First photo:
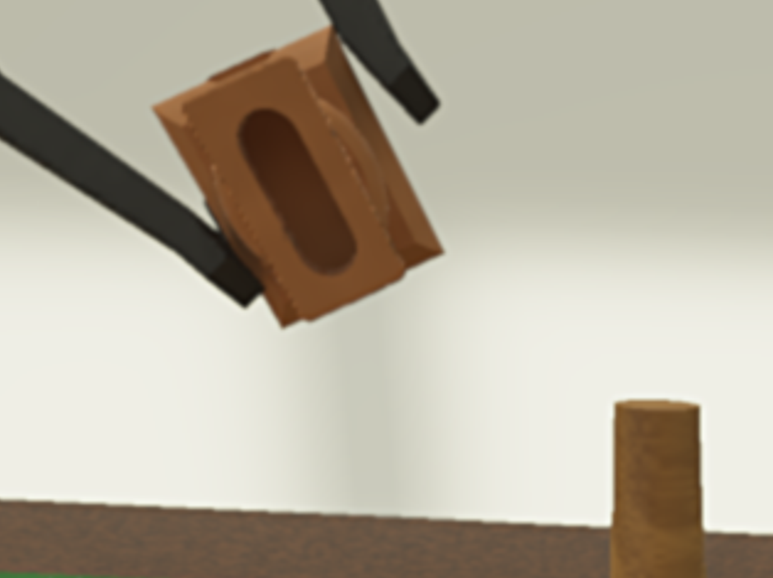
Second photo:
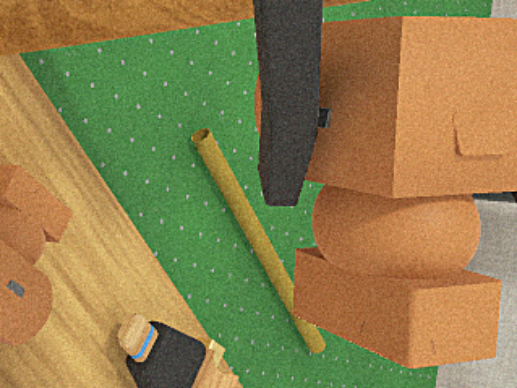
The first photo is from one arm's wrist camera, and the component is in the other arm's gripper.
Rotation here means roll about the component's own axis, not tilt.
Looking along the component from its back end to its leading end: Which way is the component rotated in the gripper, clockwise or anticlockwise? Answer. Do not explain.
anticlockwise
